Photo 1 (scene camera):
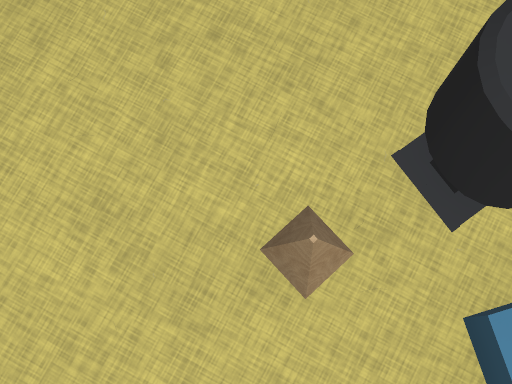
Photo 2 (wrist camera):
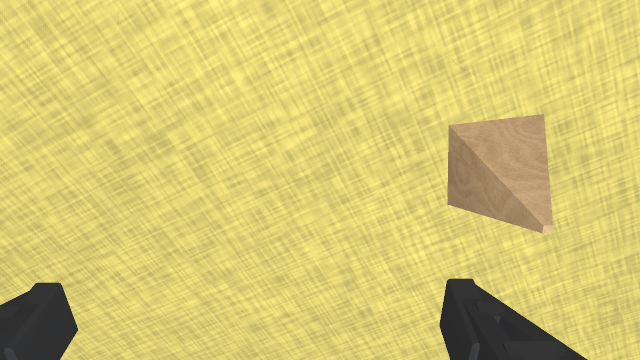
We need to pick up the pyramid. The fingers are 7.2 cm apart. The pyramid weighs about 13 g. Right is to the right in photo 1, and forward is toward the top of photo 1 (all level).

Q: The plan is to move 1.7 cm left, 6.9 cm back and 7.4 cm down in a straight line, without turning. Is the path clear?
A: Yes
